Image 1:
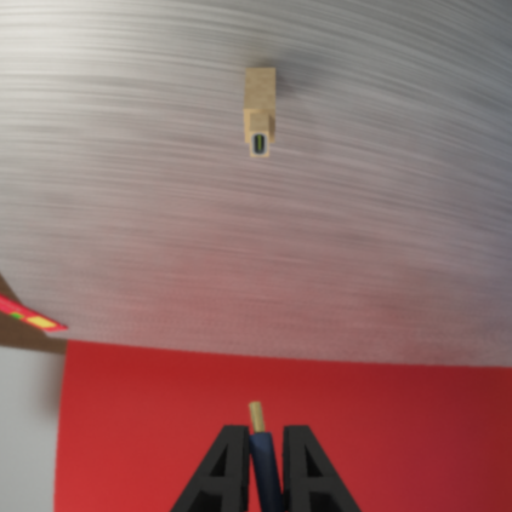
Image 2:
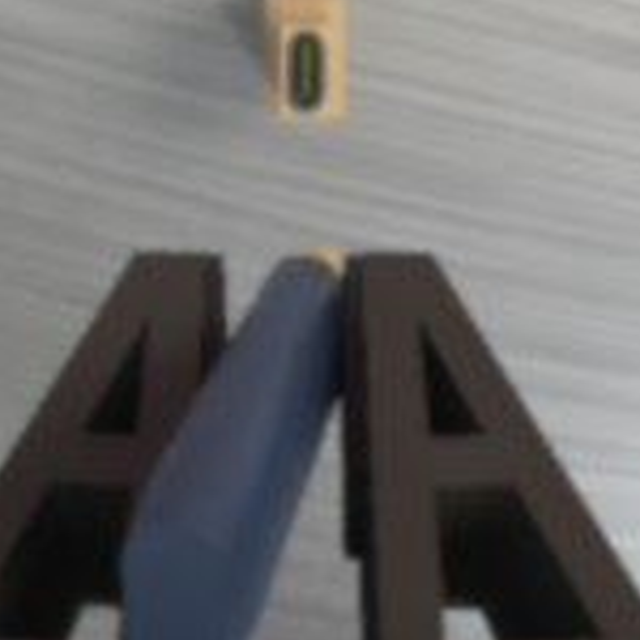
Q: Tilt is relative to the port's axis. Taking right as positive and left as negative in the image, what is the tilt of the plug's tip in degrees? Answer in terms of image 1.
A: -10°
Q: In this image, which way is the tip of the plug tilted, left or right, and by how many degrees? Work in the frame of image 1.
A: Left, 10 degrees
